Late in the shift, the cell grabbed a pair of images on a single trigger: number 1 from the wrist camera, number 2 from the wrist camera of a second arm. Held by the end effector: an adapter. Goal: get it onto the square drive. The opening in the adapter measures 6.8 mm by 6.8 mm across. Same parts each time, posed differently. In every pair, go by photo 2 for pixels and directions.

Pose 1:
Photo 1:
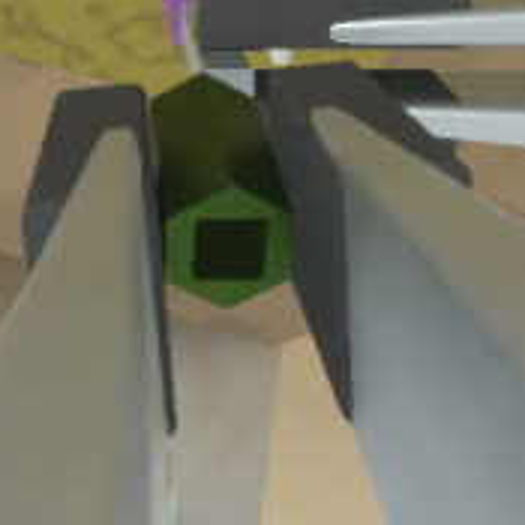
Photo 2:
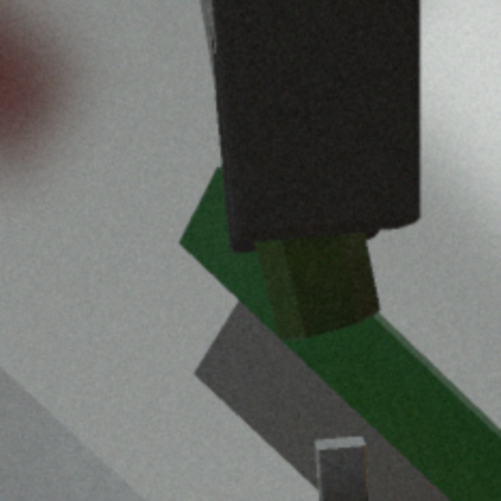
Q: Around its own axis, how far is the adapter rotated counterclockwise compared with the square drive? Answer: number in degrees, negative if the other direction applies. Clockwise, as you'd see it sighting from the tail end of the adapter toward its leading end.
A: -1

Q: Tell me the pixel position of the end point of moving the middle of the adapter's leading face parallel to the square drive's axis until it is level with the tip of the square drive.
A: (336, 436)

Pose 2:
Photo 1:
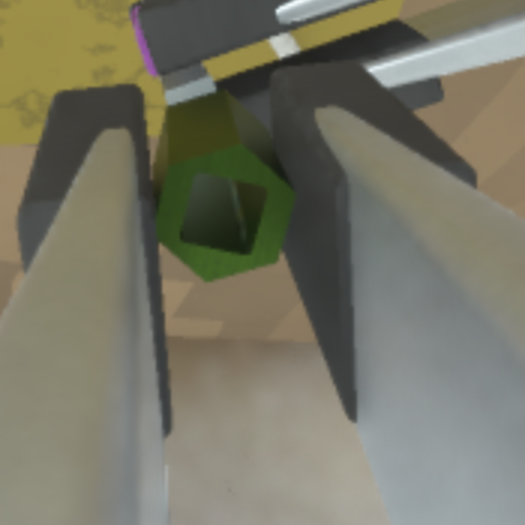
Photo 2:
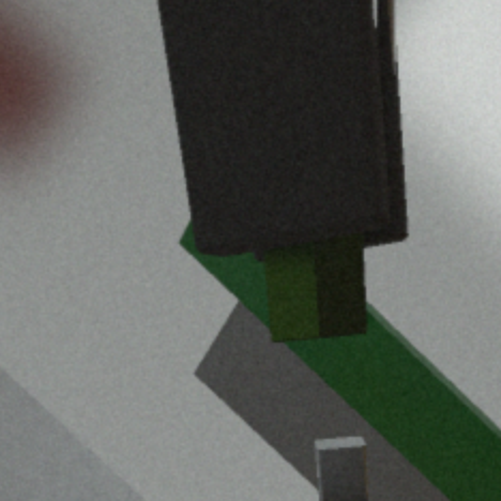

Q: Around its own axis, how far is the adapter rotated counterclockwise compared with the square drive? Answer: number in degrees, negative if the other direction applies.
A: -32

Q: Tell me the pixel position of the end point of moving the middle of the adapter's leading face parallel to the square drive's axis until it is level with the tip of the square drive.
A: (325, 443)
